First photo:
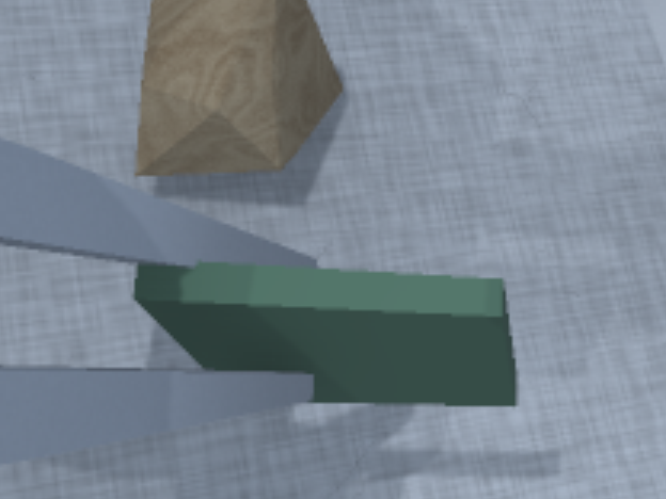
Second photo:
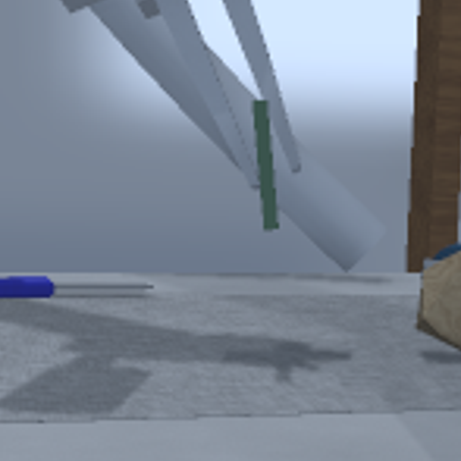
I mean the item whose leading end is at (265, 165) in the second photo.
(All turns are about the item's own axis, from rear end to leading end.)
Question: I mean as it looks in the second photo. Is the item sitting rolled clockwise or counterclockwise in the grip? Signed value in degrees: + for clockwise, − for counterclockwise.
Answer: 17
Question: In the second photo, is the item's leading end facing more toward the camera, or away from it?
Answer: Toward
